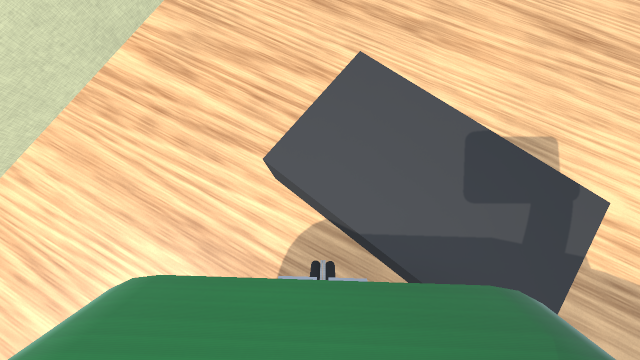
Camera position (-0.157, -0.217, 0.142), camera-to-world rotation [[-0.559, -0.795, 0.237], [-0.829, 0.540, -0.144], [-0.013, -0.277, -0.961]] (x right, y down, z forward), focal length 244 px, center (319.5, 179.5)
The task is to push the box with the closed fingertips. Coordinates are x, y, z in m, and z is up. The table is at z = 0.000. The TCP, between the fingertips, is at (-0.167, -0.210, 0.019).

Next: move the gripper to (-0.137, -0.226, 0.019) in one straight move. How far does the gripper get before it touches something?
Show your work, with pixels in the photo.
Path of the gripper's tip: (322, 276) to (314, 206)
Height above the table: 0.019 m to 0.019 m
After 0.022 m, a finger hits the box at (339, 217).
Answer: About 0.022 m

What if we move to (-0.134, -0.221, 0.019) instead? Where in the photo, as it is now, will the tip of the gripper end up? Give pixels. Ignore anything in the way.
(303, 207)
